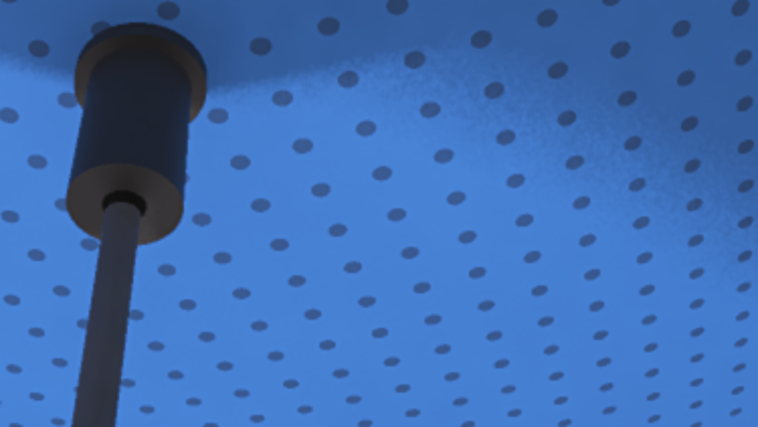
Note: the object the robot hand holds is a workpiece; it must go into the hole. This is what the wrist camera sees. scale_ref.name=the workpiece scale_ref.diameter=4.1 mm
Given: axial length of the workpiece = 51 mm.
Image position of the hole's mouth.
[124, 206]

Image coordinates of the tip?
[123, 212]

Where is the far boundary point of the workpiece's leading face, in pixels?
[121, 222]

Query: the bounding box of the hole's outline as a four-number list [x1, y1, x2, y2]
[102, 190, 146, 221]

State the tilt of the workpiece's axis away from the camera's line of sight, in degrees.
46°

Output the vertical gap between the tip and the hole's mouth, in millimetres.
1.0 mm

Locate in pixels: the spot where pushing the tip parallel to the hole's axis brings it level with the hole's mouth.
[123, 206]

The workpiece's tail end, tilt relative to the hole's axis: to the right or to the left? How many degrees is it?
0°

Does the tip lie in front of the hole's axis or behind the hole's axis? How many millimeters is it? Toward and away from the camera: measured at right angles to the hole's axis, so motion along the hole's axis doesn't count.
In front, 0.1 mm

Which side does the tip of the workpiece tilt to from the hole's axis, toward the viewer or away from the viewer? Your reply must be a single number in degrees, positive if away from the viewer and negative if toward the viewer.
0

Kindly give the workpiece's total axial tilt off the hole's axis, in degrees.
0°

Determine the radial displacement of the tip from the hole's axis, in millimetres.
0.1 mm
